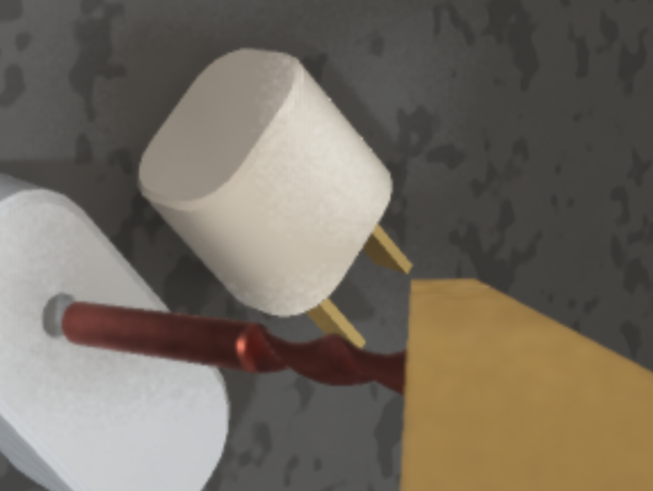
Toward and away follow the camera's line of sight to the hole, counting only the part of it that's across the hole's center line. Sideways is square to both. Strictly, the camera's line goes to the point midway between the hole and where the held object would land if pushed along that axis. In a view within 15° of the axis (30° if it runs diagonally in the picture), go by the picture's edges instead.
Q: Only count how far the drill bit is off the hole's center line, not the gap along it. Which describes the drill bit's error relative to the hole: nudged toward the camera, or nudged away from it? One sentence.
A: It's nudged toward the camera.
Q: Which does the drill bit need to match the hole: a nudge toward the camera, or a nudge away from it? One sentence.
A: It needs a nudge away from the camera.
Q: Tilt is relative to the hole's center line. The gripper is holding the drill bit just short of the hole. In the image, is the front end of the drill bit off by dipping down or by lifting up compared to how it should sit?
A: down
